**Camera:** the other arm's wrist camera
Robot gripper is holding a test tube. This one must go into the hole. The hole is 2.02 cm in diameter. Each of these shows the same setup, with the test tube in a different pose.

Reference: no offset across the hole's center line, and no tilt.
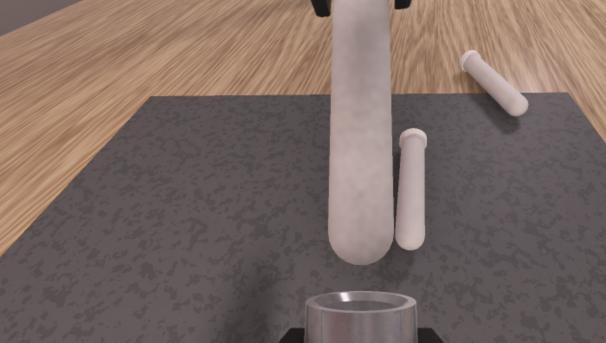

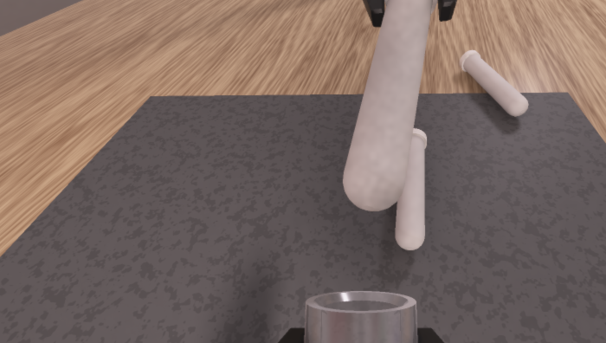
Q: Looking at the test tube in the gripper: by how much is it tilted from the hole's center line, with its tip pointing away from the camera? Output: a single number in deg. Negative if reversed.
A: -15
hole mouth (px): (361, 300)
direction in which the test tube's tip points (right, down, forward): [-0.20, 0.88, -0.42]
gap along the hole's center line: 24 mm

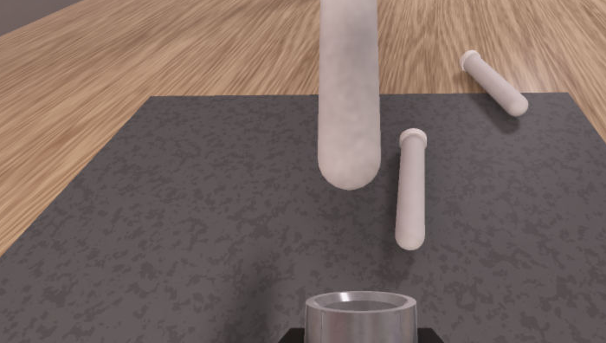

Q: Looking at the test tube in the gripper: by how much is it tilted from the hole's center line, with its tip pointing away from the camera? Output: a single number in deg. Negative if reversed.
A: 0
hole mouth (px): (361, 300)
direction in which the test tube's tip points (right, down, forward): [0.01, 0.98, -0.19]
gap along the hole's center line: 29 mm

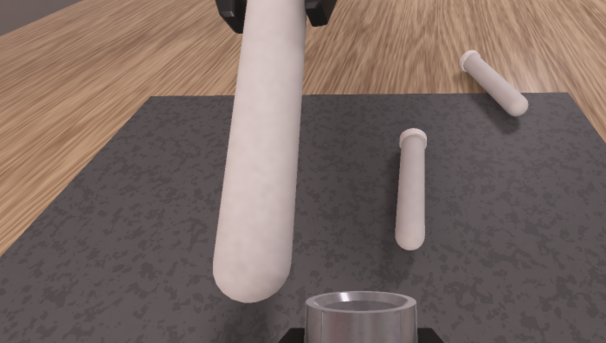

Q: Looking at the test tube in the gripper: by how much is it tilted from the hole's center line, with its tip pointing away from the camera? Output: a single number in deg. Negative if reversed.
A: -4
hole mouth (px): (361, 300)
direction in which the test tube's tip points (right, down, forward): [0.00, 0.96, -0.26]
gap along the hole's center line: 1 mm

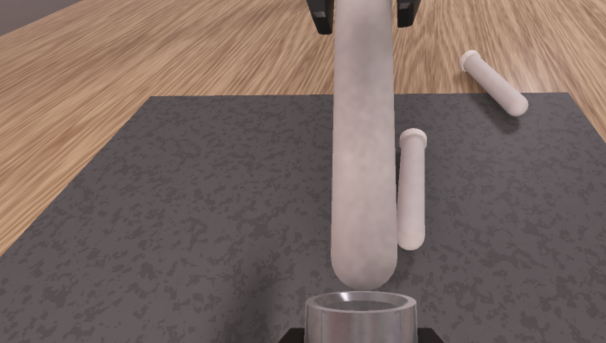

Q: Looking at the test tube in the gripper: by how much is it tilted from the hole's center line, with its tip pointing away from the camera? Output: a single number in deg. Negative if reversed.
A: 0
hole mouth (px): (361, 300)
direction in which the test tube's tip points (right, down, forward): [0.00, 0.98, -0.19]
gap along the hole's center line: 2 mm

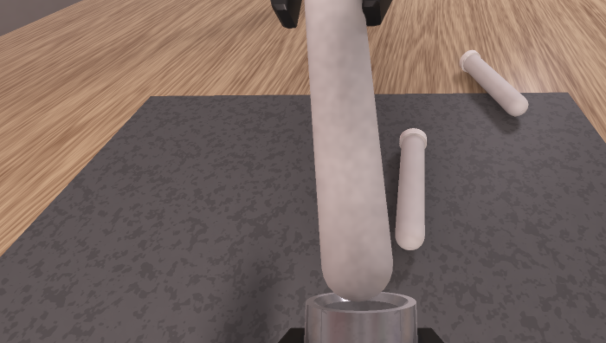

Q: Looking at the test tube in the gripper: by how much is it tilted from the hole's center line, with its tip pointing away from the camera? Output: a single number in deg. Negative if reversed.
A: -1
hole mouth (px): (361, 300)
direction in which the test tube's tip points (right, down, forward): [0.09, 0.97, -0.20]
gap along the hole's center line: 1 mm

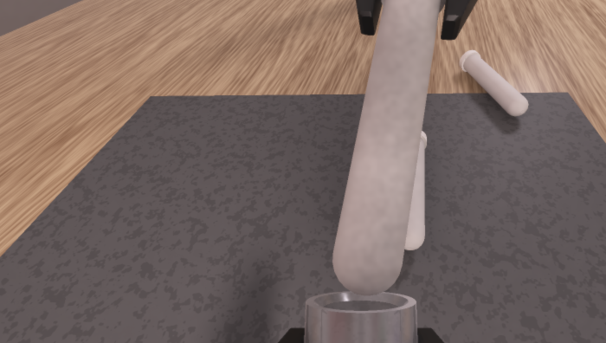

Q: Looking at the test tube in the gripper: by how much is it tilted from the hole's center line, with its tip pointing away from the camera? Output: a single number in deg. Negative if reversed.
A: -3
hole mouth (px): (361, 300)
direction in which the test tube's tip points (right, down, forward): [-0.18, 0.95, -0.24]
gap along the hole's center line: 2 mm

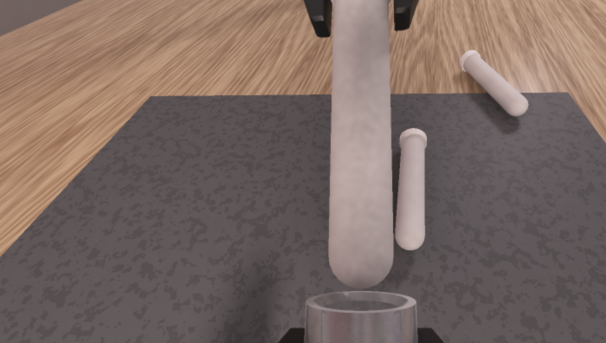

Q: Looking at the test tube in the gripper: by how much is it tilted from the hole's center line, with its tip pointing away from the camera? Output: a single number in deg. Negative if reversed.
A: 0
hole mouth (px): (361, 300)
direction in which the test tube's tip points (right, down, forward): [0.00, 0.98, -0.19]
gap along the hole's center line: 3 mm
